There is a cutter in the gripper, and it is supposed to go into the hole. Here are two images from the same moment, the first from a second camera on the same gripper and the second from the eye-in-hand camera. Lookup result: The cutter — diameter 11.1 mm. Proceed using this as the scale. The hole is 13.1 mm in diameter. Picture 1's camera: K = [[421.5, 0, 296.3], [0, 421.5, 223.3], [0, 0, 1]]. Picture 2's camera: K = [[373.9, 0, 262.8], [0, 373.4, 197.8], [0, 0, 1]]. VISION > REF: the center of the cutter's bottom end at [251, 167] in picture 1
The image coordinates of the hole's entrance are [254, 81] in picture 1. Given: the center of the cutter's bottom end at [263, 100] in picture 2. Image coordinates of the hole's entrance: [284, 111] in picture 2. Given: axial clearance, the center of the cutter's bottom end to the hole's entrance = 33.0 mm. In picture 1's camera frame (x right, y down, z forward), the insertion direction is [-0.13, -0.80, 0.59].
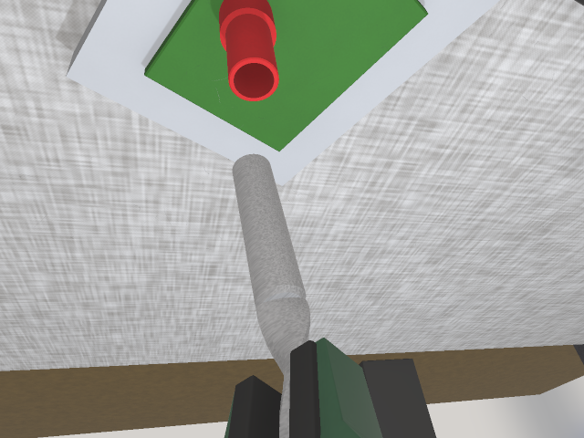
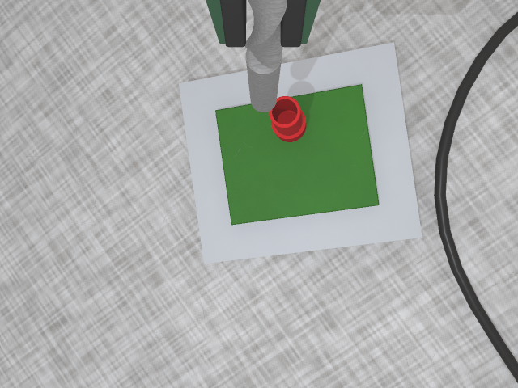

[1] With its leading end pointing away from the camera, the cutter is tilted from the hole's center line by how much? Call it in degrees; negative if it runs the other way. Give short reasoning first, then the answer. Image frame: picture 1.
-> If it were straight, the cutter would be seen about 46° from end-on
It's seen about 39° from end-on
Its back end leans 46 - 39 = 7° nearer to the camera, so its leading end points further from the camera
Answer: 7
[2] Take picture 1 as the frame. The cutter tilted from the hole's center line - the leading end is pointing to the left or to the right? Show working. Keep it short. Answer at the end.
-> Leading end at [251, 167]
50 mm back along its center line: [284, 315]
If it were straight, that would be at [267, 331]
The difference has a component of 18.4 px to the right
At about 4.7 px/mm, that's 18.4 / 4.7 = 3.9 mm
Its back end leans asin(3.9 / 50) = 4° that way, so its leading end points to the left
Answer: left
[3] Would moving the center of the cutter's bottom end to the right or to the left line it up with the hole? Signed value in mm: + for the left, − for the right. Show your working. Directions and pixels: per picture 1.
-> Leading end at [251, 167], hole at [254, 81]
Gap along the axis ≈ 33.0 mm
Pushed straight in, it lands at [244, 96]
Its miss has a component of 11.5 px to the left
Scale that way ≈ 3.05 px/mm
Offset = 11.5 / 3.05 = 3.8 mm
Answer: -3.8
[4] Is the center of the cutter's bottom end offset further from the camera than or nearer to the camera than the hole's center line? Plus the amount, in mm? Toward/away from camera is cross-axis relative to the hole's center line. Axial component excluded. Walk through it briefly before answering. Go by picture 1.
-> Picture 1: leading end at [251, 167], hole at [254, 81]
Picture 2: leading end at [263, 100], hole at [284, 111]
Let g be the gap along the axis, d the offset away from picture 1's camera, and s the offset to the right in picture 1
s ≈ -3.8 mm
In picture 1 it looks 23.3 mm out along the axis: 0.57 g + 0.82 d + 0.02 s = 23.3
In picture 2 it looks -6.7 mm across the axis (right is positive): -0.86 d + 0.51 s = -6.7
Solving: g = 33.0 mm, d = 5.5 mm
Answer: further, 5.5 mm
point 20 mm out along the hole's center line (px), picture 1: [259, 121]
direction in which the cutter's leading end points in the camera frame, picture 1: [-0.21, -0.71, 0.67]
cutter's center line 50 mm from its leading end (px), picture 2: [263, 50]
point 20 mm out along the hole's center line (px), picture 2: [281, 102]
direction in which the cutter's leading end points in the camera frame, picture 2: [0.00, 0.03, 1.00]
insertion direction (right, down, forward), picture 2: [0.14, -0.01, 0.99]
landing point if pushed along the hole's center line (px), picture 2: [272, 116]
